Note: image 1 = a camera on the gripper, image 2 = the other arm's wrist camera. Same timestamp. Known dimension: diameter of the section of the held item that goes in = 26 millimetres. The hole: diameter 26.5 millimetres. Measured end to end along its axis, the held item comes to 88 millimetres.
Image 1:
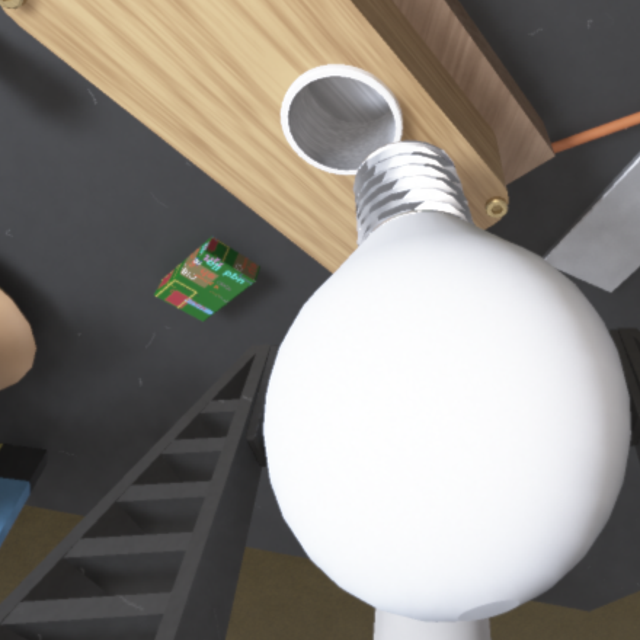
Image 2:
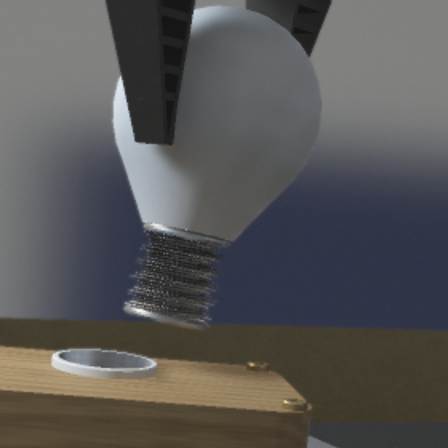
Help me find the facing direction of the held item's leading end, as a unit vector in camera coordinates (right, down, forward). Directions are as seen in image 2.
[-0.22, 0.97, 0.13]

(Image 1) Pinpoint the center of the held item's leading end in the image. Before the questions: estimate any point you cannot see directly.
(406, 181)

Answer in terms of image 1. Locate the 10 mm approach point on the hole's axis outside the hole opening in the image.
(337, 147)

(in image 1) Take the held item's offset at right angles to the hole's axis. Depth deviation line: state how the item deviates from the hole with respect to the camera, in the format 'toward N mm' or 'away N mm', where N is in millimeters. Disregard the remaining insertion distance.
away 6.0 mm

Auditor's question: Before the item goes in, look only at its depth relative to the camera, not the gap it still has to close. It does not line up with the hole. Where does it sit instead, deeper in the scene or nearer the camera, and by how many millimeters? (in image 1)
Deeper in the scene, 6.0 mm

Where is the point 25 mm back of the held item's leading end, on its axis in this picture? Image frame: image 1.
(420, 254)

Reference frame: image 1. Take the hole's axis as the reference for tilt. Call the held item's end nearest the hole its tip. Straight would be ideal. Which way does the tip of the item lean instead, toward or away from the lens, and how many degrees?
Toward the lens, 2°

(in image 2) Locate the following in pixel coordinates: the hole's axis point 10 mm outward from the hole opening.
(108, 324)

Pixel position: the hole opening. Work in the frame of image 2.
(105, 359)

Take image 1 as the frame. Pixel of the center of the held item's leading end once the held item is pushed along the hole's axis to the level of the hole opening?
(407, 157)

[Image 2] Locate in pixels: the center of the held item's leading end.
(165, 321)

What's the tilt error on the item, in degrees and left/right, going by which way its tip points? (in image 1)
9° left

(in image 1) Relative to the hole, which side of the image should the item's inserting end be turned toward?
Right

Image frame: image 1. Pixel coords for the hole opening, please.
(342, 126)

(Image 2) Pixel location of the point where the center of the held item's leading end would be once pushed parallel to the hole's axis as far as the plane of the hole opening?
(162, 359)
